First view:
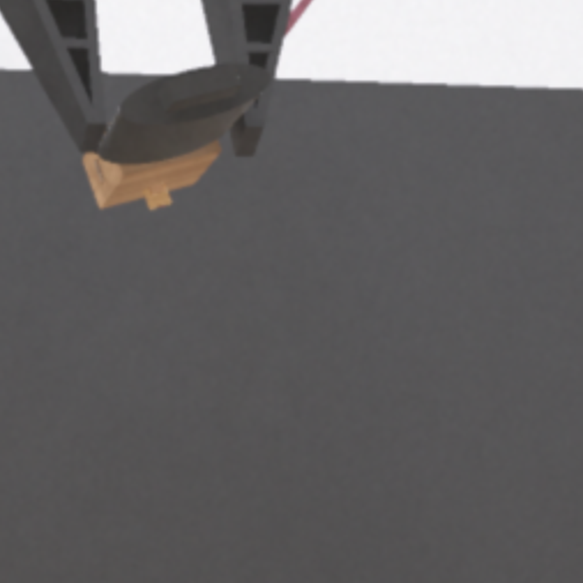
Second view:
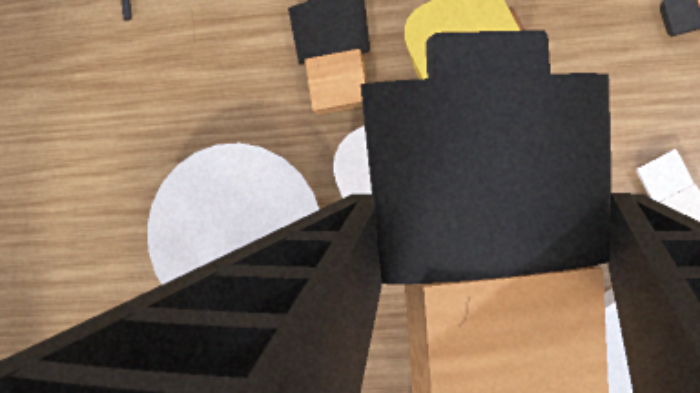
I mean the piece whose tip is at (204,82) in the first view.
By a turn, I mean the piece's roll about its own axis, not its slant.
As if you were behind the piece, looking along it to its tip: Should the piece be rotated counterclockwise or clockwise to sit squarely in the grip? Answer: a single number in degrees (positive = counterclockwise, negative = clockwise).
17

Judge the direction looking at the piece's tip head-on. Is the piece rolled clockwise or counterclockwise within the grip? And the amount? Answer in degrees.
counterclockwise, 17°

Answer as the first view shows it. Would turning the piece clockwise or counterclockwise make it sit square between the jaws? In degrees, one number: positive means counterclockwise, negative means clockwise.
-17

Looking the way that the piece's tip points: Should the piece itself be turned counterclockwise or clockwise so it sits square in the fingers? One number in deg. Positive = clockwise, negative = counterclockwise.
-17
